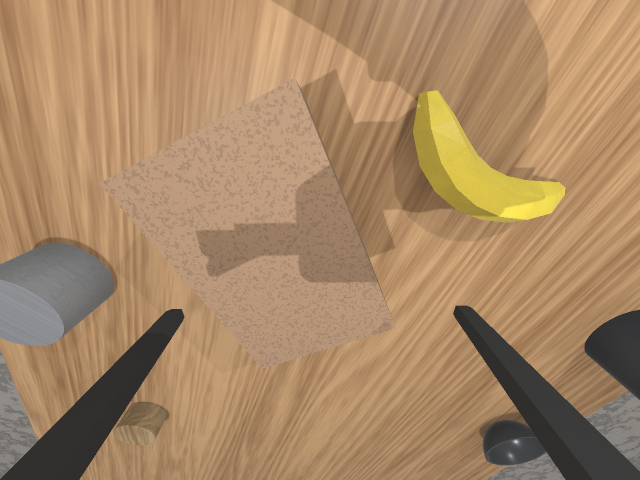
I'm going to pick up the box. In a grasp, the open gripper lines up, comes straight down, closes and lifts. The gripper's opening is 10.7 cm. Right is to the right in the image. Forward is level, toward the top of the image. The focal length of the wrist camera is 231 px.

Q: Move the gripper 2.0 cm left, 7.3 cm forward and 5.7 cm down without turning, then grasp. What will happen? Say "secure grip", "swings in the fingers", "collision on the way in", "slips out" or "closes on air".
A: slips out

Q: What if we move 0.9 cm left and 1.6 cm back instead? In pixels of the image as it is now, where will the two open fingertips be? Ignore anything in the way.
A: (172, 341) and (423, 338)

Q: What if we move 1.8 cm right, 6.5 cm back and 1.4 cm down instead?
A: (258, 379) and (443, 376)
